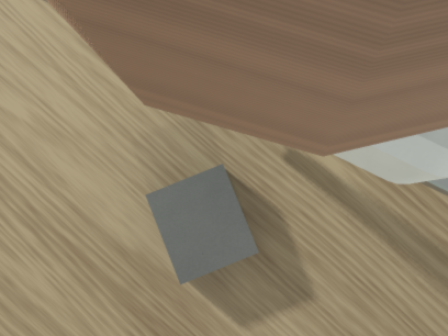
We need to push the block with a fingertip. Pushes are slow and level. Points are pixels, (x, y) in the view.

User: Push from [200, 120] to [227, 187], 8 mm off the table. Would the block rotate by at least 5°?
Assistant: Yes
